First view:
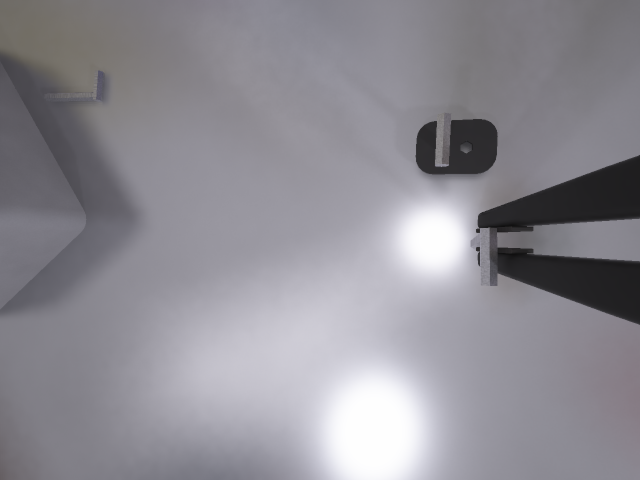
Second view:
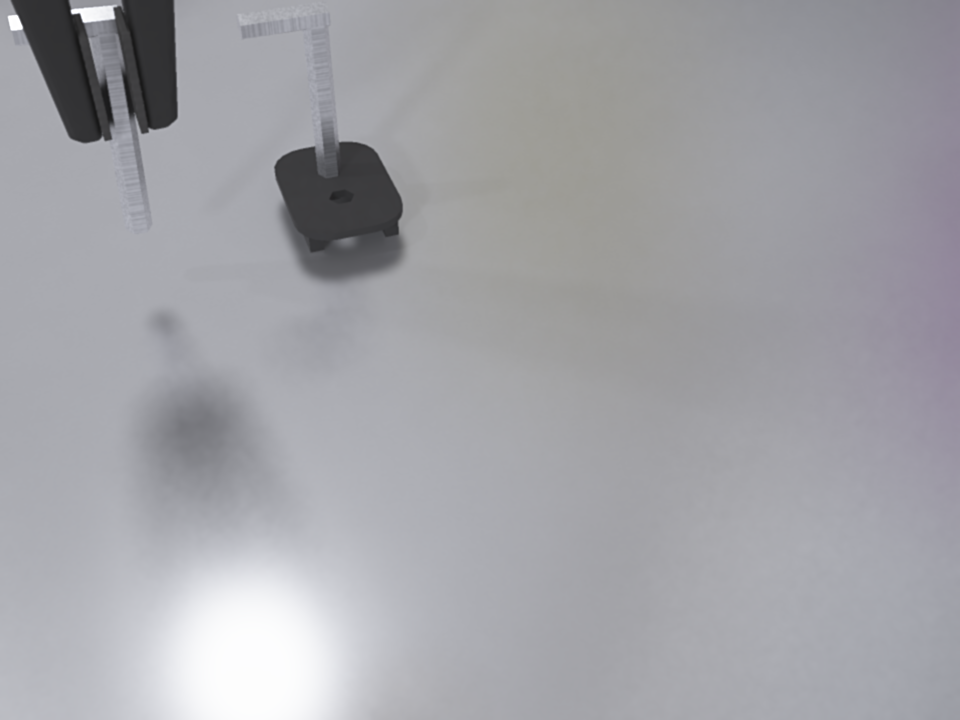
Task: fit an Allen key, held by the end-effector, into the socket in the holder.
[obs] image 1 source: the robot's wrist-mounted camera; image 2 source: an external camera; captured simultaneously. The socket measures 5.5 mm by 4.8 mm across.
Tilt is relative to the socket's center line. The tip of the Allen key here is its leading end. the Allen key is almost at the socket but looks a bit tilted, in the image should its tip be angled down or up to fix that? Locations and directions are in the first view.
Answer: its tip should be angled up.
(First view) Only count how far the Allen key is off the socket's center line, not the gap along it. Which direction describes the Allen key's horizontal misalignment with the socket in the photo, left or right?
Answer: Right
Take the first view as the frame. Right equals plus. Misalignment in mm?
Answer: 3.3 mm
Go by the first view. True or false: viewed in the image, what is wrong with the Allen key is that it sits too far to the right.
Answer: True
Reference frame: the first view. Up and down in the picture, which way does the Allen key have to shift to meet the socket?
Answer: Up
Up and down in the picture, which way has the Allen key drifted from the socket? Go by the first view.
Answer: Down
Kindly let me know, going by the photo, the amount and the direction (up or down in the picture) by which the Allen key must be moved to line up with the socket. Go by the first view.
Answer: Up, 41.7 mm
